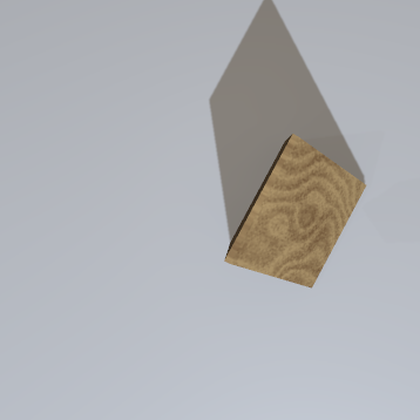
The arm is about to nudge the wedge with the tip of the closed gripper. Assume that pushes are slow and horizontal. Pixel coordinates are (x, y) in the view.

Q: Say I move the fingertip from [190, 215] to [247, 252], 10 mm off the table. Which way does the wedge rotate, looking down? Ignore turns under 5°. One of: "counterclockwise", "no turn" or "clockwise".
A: counterclockwise

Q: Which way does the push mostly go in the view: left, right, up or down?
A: right
